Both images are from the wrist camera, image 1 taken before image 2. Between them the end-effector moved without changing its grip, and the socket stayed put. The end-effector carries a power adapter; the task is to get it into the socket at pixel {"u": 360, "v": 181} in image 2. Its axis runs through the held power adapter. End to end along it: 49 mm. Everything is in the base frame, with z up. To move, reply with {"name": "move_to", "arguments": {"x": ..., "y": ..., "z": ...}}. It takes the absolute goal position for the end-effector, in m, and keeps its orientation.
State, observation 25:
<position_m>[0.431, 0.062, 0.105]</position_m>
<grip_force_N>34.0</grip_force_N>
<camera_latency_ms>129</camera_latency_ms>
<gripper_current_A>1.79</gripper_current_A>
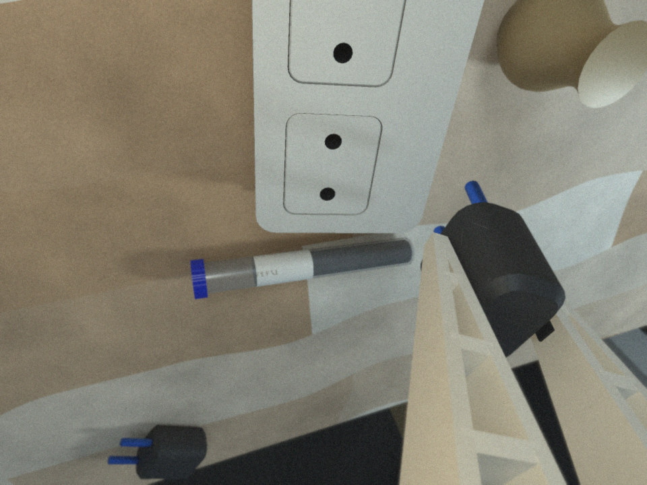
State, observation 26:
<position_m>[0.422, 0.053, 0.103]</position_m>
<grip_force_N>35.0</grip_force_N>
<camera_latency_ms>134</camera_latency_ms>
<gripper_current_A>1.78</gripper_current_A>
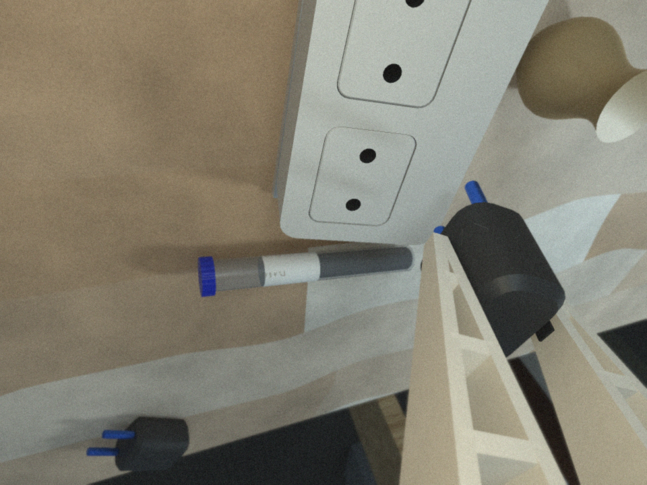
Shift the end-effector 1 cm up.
{"name": "move_to", "arguments": {"x": 0.422, "y": 0.053, "z": 0.113}}
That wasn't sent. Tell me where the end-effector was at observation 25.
[0.431, 0.062, 0.105]
